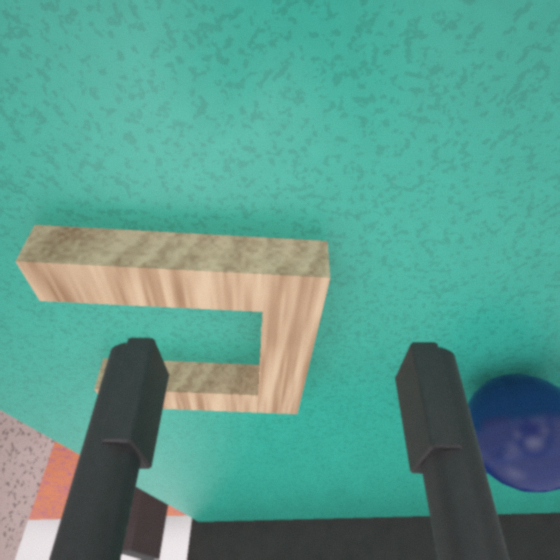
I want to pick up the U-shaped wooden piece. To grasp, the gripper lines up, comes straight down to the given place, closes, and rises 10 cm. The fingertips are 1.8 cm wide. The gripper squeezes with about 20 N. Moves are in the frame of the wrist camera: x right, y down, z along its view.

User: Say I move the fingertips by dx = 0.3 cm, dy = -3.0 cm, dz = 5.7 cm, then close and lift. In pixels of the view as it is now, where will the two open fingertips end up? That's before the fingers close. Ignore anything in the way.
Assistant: (207, 258) and (370, 260)

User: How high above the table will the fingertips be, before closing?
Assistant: 1.1 cm

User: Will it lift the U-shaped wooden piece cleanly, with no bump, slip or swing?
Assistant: No.

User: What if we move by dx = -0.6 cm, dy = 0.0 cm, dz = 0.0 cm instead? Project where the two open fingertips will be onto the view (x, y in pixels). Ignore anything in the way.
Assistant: (141, 357) and (380, 360)

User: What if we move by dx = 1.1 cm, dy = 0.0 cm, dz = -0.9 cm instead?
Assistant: (197, 362) and (454, 366)
